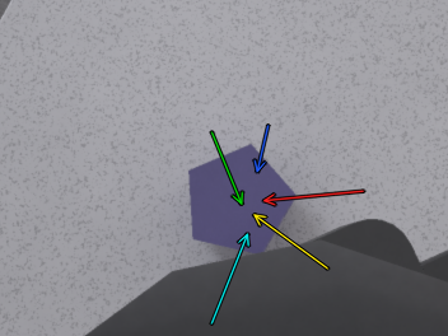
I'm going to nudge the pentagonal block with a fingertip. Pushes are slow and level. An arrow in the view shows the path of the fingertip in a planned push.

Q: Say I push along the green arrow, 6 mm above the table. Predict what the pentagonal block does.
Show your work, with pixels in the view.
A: The push goes from [211, 132] to [241, 203].
In the view, it goes mostly down.
The center of mass is at [240, 202].
The push's line passes through the center of mass.
Pushing down, through the center of mass, slides it with almost no turn.
Answer: It slides along with almost no turn.
